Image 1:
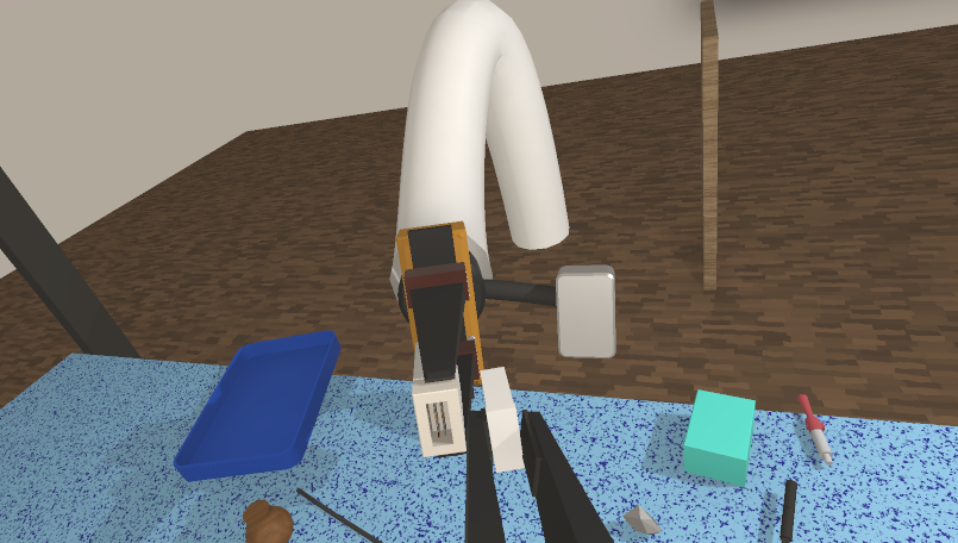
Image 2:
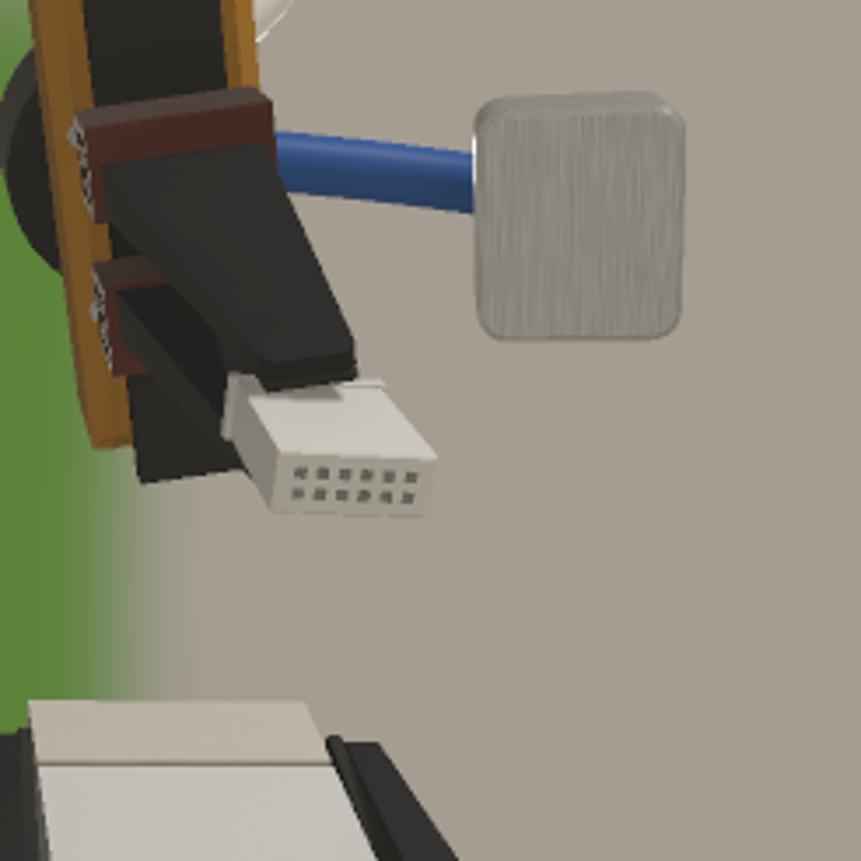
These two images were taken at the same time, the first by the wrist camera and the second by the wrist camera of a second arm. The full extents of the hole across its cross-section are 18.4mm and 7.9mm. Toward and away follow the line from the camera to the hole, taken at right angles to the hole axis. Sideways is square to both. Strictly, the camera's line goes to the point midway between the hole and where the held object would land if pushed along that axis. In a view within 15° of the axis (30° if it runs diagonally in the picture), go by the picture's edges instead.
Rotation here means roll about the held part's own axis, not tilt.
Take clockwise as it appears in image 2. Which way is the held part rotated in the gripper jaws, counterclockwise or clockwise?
clockwise
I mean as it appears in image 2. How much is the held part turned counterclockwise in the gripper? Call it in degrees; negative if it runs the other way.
-11.9
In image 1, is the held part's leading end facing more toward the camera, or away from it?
away
